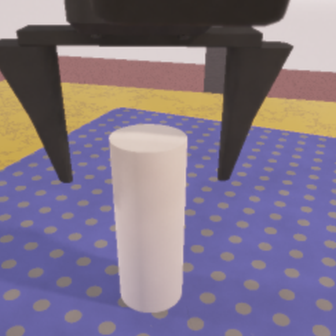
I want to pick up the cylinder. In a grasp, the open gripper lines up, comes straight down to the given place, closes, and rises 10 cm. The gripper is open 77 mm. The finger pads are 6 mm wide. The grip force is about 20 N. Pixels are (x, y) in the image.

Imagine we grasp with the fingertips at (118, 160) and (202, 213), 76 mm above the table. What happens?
It's held firmly, and lifts cleanly.
